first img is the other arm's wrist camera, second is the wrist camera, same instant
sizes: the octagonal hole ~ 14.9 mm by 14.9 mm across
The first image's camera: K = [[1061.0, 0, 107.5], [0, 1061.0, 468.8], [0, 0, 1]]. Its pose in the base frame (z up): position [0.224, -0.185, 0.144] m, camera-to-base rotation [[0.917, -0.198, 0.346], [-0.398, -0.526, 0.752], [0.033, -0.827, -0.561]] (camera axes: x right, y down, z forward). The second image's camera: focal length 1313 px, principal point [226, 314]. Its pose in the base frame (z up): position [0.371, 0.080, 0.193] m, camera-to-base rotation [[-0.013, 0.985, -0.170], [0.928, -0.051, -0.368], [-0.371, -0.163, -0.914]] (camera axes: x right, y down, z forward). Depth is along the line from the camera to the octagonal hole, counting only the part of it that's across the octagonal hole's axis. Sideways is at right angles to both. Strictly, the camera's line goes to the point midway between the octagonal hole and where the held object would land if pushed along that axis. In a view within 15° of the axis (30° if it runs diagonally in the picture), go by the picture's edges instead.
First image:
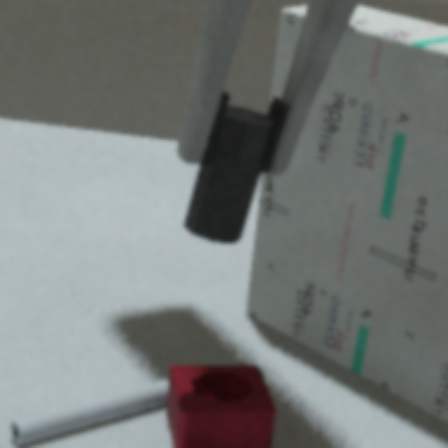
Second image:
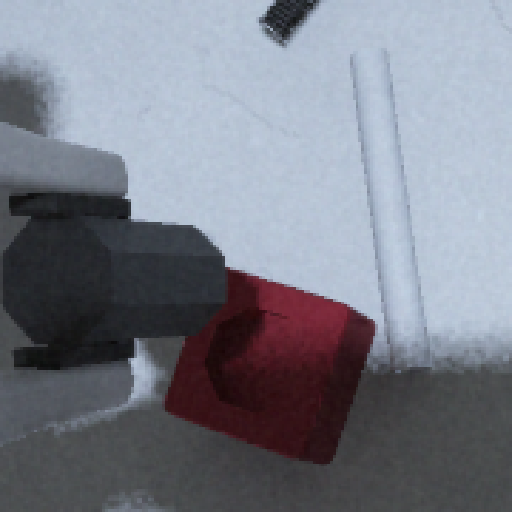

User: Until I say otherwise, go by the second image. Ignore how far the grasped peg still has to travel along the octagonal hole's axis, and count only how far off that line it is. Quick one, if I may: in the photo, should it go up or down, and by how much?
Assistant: Down, 5.6 mm
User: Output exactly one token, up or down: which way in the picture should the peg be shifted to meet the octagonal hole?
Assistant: down
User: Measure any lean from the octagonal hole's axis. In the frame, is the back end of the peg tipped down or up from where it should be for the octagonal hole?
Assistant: down
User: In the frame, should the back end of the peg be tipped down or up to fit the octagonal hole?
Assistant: up
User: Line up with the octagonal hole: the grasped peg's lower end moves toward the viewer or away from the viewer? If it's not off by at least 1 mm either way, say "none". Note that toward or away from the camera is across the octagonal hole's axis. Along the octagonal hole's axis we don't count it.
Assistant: Away
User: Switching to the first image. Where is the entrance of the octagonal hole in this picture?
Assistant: [221, 386]
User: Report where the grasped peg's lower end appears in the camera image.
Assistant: [212, 232]
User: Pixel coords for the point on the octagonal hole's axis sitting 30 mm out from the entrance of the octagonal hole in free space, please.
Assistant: [234, 274]
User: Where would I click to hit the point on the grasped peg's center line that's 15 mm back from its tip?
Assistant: [230, 168]
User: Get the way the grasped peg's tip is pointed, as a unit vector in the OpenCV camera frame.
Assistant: [-0.22, 0.82, 0.53]
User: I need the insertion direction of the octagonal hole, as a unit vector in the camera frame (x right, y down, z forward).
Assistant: [-0.03, 0.83, 0.56]
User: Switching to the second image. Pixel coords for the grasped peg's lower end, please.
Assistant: [176, 280]
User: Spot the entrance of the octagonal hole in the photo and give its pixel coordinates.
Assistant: [254, 359]
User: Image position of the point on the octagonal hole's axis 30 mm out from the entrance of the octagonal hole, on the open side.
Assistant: [170, 328]
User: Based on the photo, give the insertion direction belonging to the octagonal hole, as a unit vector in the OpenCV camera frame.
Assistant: [0.37, 0.16, 0.91]
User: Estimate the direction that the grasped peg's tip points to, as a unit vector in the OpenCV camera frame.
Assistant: [0.41, -0.02, 0.91]
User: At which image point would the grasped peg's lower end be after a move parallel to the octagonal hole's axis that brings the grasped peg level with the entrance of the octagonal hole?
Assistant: [284, 330]
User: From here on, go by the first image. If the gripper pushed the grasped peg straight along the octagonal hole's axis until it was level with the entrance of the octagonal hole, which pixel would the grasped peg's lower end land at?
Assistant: [198, 380]
